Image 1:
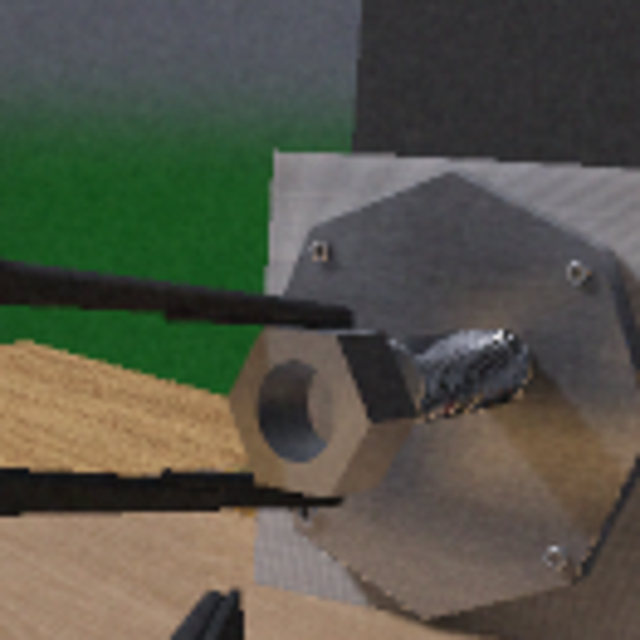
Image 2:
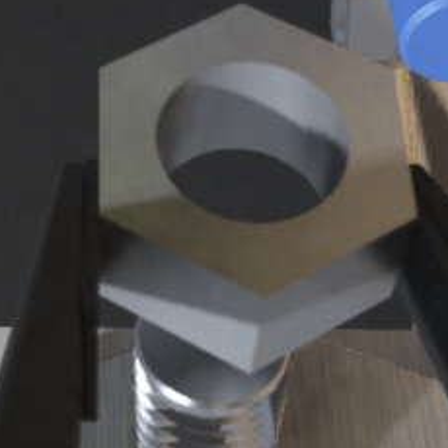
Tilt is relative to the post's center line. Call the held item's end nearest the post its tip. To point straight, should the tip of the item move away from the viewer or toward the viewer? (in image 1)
away
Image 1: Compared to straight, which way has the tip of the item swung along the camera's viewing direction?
Toward the camera
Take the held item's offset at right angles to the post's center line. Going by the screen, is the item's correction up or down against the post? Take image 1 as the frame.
The correction is up on the screen.
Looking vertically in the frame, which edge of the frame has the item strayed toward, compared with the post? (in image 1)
The bottom edge
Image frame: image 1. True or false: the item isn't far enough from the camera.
True
